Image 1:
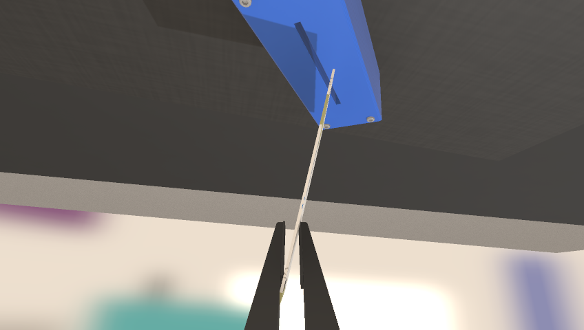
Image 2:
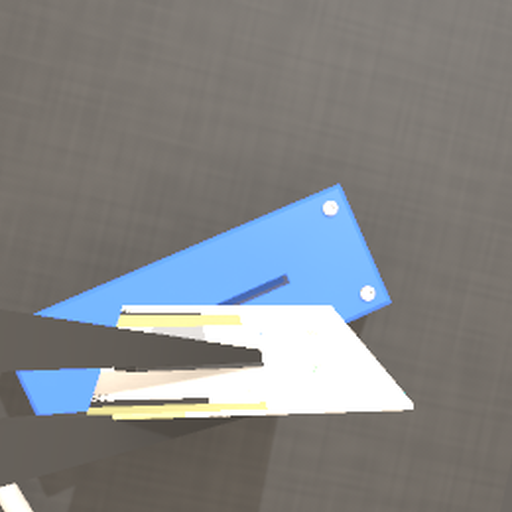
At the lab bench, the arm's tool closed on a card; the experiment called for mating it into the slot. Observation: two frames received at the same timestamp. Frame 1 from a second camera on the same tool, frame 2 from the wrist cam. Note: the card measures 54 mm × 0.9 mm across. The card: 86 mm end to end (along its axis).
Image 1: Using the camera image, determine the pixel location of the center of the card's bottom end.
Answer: [327, 104]

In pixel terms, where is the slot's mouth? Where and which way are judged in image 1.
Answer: [321, 70]

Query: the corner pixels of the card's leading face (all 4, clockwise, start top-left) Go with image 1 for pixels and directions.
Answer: [332, 70], [334, 71], [323, 127], [321, 127]

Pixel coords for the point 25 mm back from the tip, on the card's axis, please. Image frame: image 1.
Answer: [315, 152]

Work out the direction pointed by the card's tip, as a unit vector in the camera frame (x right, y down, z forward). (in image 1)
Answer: [0.24, -0.92, 0.30]

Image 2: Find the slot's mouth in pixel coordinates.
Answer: [195, 319]

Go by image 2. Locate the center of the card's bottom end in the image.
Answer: [229, 306]

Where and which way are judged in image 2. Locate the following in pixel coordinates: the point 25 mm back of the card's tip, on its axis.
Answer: [235, 328]

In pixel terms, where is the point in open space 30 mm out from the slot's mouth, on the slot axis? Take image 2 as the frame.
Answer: [187, 326]

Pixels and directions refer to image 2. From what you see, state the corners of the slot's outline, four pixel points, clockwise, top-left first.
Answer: [97, 357], [285, 274], [289, 283], [101, 366]

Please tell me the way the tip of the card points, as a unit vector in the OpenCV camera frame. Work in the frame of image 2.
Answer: [-0.23, -0.17, 0.96]

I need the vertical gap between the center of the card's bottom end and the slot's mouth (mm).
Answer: 11

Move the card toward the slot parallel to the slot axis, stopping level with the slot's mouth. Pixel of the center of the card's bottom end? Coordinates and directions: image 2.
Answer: [230, 305]

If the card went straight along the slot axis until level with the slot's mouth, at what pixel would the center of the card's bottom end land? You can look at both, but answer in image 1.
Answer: [327, 84]

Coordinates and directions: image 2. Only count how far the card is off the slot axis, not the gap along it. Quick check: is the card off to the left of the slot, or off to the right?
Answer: It's off to the right.

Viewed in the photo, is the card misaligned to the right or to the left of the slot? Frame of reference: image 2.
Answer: Right

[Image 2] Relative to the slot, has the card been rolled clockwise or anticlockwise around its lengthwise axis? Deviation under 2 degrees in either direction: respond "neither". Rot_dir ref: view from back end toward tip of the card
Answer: clockwise

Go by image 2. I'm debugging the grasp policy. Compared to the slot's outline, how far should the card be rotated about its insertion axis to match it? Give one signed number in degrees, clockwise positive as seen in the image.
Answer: -24°

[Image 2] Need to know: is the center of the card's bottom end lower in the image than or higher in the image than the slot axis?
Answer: higher

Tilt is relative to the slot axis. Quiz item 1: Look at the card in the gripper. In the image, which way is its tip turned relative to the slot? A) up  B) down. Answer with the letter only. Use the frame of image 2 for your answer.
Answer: A

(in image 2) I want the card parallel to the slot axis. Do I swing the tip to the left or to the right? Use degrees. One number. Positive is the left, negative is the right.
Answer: -4

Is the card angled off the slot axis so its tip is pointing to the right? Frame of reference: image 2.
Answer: no
